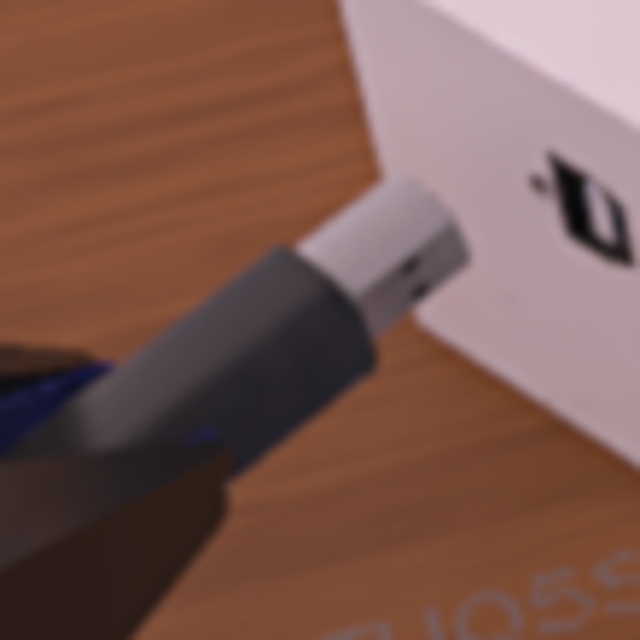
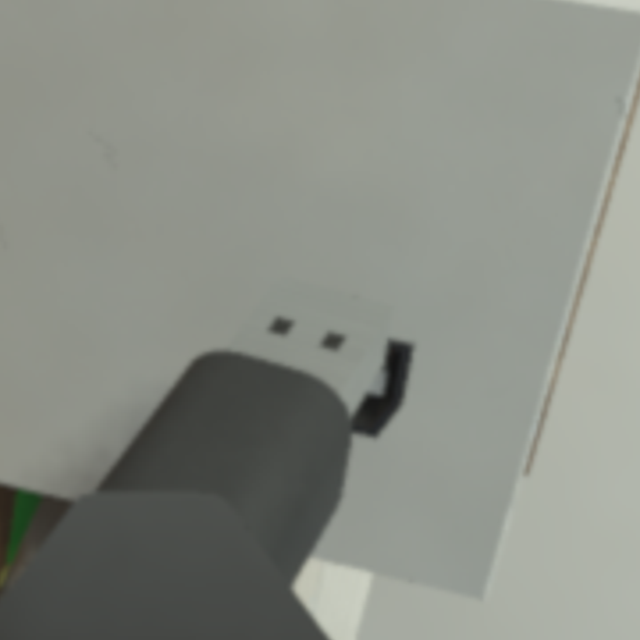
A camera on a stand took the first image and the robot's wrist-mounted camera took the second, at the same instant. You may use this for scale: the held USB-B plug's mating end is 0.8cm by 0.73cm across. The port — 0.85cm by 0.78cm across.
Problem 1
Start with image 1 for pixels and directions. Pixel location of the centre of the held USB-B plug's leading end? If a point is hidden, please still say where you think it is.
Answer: (439, 219)

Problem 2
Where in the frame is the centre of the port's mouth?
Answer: (593, 215)

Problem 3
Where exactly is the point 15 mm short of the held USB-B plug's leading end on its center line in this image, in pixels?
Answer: (302, 325)

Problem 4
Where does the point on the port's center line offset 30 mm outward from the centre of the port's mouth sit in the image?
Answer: (322, 413)

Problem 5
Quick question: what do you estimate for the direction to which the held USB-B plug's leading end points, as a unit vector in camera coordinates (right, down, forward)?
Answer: [0.67, -0.59, 0.45]

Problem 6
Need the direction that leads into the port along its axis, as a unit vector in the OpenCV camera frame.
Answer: [0.64, -0.54, 0.55]

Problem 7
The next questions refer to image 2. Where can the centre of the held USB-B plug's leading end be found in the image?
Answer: (329, 336)

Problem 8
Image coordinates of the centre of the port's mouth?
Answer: (340, 380)

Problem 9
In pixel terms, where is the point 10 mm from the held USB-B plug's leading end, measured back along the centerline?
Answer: (276, 418)

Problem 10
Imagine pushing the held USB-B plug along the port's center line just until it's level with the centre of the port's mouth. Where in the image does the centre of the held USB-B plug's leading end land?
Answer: (358, 267)

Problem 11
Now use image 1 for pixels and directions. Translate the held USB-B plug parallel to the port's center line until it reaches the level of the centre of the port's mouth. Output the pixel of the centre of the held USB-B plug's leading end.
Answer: (513, 166)

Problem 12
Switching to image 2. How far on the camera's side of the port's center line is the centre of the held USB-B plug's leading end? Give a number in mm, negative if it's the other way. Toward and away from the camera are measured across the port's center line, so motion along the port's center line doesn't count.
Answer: 9.8

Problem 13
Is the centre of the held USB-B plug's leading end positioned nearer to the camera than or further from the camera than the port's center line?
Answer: nearer

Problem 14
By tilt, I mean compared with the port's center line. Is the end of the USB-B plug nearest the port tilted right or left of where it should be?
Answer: right

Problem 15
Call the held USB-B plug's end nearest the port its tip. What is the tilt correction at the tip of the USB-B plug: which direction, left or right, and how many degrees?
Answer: Left, 6.6°

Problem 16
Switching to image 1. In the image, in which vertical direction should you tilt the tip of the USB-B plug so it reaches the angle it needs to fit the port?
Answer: Down

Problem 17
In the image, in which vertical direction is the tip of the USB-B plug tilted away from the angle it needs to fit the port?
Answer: Up
